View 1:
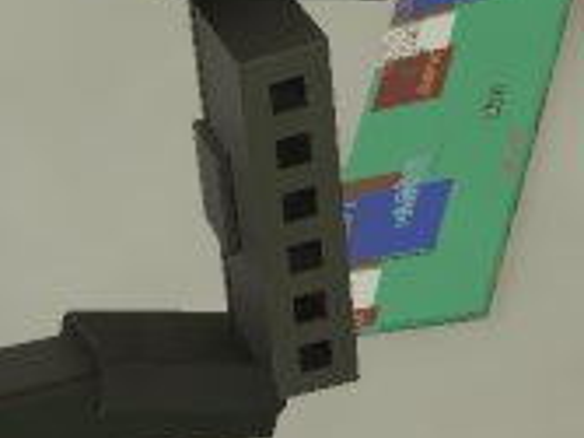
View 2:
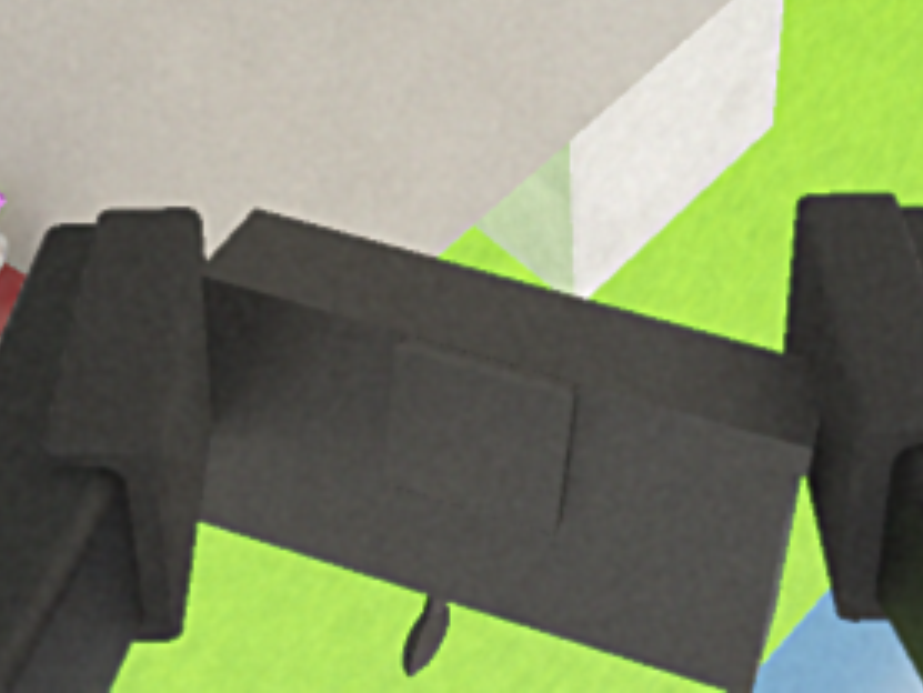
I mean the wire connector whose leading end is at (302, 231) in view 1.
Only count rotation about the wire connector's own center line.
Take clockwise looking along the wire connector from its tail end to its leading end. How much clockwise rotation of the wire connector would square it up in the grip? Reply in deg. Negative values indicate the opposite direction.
-20.3
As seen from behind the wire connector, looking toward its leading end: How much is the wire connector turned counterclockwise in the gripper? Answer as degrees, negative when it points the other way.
-20.3
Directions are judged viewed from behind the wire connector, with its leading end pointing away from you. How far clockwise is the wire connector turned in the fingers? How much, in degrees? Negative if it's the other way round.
20.3
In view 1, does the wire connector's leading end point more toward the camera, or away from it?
Toward
